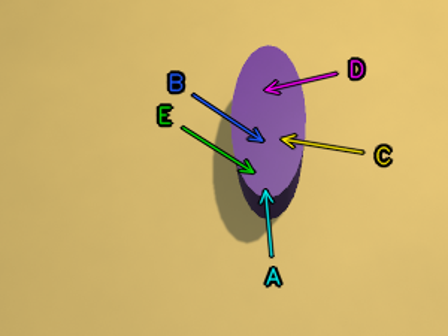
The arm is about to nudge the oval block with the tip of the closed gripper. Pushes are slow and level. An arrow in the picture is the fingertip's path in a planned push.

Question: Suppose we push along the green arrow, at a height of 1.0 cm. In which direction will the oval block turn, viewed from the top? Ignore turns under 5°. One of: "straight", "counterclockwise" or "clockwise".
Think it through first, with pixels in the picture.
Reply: The push goes from (182, 127) to (252, 172).
In the picture, it goes mostly right.
The center of mass is at (268, 131). Projected to the push's height, it's at (268, 138).
The push's line passes below the center of mass.
Pushing right, below the center of mass, turns it counterclockwise.
Answer: counterclockwise
